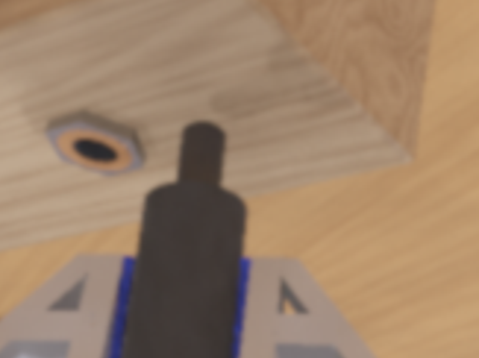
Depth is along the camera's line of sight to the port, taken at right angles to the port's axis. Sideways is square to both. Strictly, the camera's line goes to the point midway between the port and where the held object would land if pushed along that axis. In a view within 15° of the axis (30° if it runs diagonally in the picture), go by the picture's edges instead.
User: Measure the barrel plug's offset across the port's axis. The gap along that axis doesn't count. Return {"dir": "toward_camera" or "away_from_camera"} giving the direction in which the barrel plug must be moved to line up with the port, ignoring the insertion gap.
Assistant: {"dir": "away_from_camera"}
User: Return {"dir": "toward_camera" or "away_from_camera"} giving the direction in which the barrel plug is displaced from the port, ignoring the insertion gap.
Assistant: {"dir": "toward_camera"}
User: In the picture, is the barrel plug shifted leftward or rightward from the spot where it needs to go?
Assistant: It's shifted rightward.
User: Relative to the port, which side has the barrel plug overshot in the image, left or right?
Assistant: Right
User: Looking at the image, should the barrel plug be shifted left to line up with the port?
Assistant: Yes
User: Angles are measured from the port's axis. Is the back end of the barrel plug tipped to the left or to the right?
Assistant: right
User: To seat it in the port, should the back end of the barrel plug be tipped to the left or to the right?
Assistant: left
